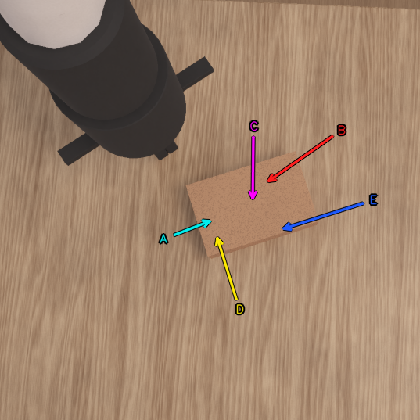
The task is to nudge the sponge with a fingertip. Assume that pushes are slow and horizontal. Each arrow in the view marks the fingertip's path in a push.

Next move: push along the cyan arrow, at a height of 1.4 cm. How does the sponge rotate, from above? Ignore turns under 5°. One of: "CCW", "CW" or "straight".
straight
